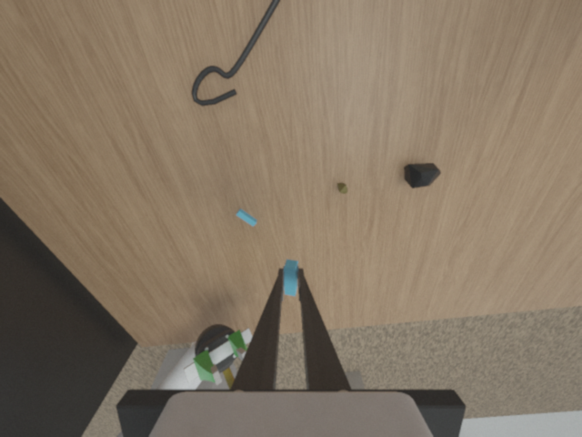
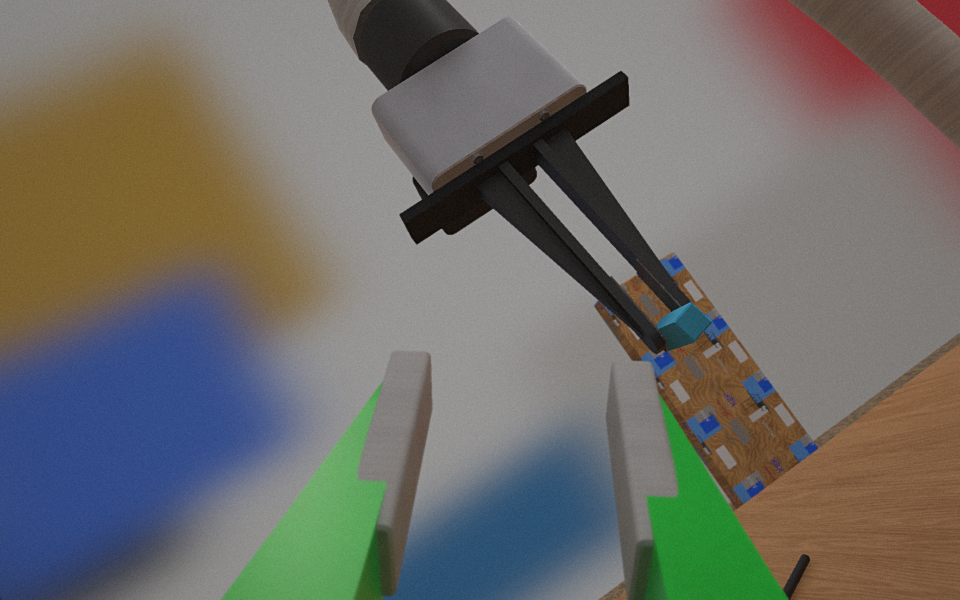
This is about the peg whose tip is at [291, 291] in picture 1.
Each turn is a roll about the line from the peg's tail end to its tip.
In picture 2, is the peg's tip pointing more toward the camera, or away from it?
Toward
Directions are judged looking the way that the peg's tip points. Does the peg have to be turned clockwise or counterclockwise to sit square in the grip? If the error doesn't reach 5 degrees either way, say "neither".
Counterclockwise
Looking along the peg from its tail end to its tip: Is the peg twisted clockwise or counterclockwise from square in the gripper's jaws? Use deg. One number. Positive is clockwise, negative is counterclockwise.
12
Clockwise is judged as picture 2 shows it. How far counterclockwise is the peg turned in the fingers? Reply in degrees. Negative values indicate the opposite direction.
12
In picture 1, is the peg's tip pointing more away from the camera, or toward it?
Away
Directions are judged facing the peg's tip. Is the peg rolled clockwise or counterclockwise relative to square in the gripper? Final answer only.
Counterclockwise
